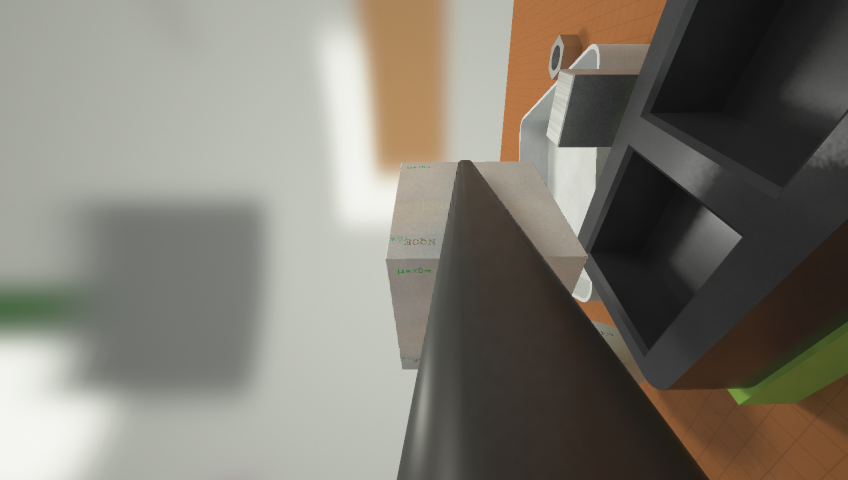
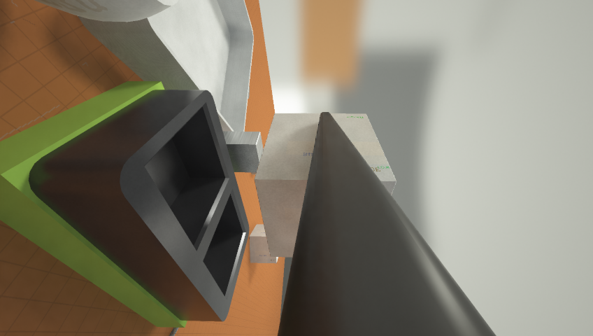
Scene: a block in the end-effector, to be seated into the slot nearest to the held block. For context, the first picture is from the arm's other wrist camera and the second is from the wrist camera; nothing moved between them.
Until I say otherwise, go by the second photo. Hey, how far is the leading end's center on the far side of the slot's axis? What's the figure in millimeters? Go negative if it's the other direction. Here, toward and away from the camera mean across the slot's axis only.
-5
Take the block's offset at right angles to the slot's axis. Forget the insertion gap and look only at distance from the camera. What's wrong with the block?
Too close to the camera.
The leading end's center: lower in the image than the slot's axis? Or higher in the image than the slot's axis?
Lower
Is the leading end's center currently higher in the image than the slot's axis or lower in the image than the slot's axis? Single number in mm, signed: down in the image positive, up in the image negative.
4
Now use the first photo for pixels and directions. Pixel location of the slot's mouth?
(636, 247)
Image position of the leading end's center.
(536, 260)
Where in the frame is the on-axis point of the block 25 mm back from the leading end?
(472, 261)
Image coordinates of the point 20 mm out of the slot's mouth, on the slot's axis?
(587, 248)
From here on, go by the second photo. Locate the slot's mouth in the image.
(201, 174)
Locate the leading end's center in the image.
(272, 182)
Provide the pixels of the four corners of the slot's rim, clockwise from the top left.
(205, 106), (228, 177), (197, 246), (149, 166)
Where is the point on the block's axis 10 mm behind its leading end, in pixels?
(290, 182)
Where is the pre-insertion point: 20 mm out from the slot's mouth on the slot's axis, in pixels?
(235, 174)
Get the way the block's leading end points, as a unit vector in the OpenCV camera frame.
[-1.00, -0.01, 0.02]
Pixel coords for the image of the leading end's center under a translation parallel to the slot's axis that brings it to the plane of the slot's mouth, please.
(196, 181)
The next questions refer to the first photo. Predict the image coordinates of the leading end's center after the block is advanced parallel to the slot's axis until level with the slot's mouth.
(644, 259)
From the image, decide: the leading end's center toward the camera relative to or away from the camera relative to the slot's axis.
Toward
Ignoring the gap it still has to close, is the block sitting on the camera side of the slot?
Yes
